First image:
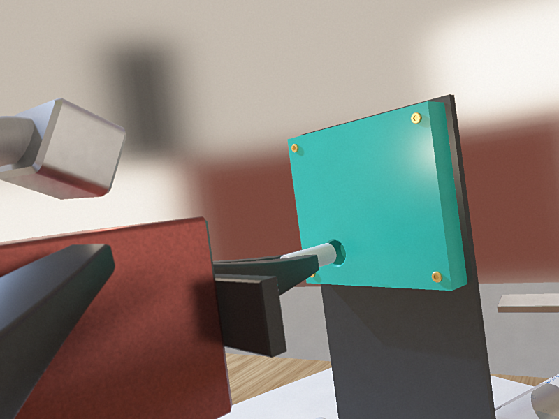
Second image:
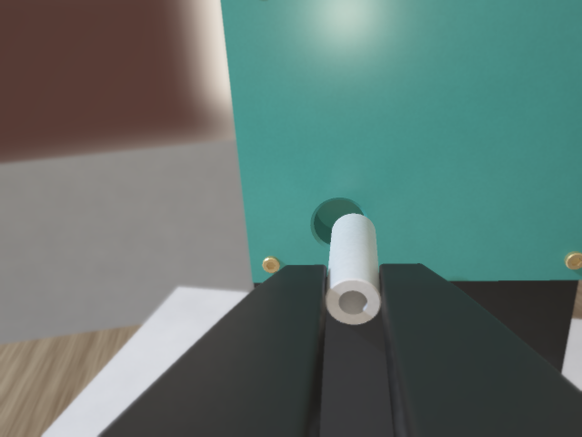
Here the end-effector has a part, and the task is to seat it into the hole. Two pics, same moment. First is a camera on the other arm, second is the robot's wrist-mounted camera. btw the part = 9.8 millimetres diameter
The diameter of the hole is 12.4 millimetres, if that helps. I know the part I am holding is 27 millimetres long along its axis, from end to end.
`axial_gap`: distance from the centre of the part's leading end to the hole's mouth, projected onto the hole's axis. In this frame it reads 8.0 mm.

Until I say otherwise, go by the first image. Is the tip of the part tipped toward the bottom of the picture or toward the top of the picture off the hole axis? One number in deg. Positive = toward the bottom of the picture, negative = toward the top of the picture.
-2

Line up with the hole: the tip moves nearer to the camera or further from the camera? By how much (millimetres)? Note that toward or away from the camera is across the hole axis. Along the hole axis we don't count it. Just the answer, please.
3.5 mm further

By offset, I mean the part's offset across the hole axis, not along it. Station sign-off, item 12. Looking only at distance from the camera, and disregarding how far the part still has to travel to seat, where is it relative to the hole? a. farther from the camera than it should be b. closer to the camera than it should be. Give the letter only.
b

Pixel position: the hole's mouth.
(335, 253)

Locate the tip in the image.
(328, 253)

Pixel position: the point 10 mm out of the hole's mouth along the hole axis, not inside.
(320, 256)

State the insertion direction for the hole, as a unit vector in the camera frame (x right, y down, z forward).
[0.74, -0.11, 0.67]

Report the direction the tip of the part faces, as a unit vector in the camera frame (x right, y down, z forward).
[0.74, -0.15, 0.66]

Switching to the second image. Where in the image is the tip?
(353, 233)

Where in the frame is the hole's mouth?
(339, 225)

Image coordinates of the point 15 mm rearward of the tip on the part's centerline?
(353, 267)

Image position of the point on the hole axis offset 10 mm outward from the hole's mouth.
(338, 242)

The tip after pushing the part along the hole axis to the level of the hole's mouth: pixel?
(353, 219)

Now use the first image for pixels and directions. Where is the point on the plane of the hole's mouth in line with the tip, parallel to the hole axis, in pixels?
(339, 250)

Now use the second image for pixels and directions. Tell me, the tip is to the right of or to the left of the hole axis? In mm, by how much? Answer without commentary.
3.3 mm right

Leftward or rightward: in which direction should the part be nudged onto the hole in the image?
Leftward

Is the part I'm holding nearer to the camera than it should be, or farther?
It's nearer than it should be.

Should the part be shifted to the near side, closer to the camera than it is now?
No
